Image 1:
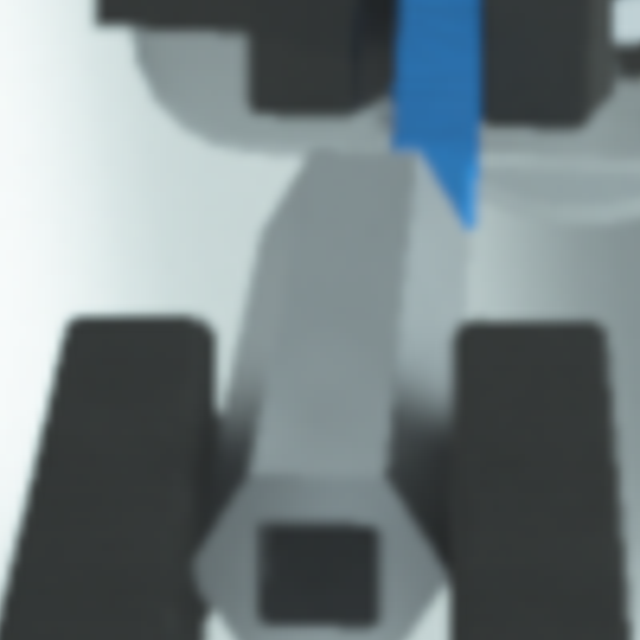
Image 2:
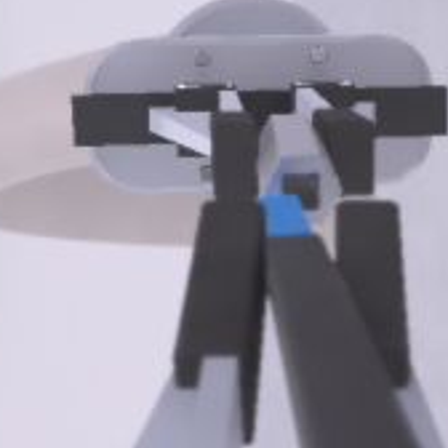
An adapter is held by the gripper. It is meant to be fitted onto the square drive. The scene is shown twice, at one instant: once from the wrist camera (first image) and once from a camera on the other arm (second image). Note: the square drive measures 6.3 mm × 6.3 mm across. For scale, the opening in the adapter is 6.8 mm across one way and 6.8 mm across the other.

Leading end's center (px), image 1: (365, 232)
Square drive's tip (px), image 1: (433, 194)
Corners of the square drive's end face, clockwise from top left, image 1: (398, 159), (471, 162), (468, 228), (395, 225)
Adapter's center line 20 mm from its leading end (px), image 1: (347, 364)
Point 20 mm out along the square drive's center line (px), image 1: (428, 333)
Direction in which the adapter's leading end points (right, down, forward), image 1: [0.05, -0.48, 0.87]
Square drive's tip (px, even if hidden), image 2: (278, 213)
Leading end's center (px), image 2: (301, 191)
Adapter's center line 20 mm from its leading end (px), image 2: (295, 168)
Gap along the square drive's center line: 9.6 mm
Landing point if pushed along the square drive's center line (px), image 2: (305, 201)
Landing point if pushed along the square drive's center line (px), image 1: (370, 169)
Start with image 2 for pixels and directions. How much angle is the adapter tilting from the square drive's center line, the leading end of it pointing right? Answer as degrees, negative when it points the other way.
-1
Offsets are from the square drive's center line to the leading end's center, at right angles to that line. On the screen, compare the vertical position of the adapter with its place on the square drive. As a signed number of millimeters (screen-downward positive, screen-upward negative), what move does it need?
+2.0 mm
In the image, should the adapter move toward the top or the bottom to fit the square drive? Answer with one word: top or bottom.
bottom
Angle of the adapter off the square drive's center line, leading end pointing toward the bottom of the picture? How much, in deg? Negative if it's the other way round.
4
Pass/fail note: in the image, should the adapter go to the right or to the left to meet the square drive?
To the left
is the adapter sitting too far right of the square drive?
yes
